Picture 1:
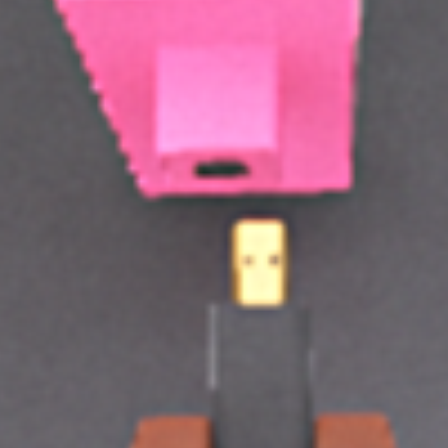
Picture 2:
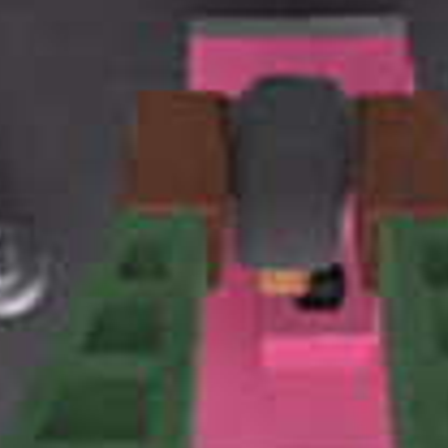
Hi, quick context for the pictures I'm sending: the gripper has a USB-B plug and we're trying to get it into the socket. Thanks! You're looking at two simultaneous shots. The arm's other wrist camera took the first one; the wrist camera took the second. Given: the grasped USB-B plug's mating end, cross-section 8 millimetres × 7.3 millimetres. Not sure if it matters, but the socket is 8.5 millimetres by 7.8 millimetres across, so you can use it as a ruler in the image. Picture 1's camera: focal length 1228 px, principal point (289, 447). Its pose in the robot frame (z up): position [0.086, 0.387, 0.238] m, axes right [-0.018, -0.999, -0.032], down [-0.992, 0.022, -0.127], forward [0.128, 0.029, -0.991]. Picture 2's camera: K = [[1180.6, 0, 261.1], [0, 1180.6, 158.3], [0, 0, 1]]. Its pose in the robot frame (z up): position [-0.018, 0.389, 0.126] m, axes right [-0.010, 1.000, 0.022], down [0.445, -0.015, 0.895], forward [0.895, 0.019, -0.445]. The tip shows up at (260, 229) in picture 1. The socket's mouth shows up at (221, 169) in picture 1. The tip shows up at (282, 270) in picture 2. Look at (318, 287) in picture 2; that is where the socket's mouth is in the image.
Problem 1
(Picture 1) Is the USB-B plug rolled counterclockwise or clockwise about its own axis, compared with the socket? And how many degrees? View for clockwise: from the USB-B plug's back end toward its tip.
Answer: 2° clockwise
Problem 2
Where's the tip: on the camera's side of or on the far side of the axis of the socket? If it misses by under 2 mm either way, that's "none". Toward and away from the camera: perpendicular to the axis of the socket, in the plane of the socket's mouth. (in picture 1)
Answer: none
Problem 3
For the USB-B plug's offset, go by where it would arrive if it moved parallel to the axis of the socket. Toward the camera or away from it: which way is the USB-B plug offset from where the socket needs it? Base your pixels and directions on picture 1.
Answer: Toward
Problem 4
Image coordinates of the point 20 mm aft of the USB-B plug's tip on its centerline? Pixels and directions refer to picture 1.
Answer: (262, 364)
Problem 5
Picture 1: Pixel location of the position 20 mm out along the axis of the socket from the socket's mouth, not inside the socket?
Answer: (222, 301)
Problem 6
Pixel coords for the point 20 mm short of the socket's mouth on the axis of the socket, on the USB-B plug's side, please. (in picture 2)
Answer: (326, 236)
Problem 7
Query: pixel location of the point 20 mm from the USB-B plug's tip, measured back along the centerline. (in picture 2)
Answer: (286, 214)
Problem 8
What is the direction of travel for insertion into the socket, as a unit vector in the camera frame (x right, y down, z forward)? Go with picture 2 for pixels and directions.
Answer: [-0.01, 0.45, 0.90]
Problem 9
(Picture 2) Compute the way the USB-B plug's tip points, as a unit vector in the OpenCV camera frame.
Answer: [-0.01, 0.45, 0.90]
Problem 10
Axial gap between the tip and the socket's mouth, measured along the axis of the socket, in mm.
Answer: 10 mm
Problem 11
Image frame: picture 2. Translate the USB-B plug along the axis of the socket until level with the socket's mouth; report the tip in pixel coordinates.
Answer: (281, 293)
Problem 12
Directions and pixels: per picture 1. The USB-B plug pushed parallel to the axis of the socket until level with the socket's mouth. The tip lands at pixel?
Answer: (259, 166)
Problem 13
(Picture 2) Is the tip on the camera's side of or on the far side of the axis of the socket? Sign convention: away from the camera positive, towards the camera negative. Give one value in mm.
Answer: -2
